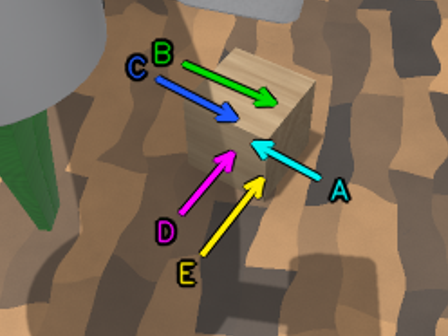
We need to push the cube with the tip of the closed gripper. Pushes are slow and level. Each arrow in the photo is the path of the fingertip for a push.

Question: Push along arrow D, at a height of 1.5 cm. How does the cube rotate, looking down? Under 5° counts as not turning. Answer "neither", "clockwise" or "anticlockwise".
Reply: neither
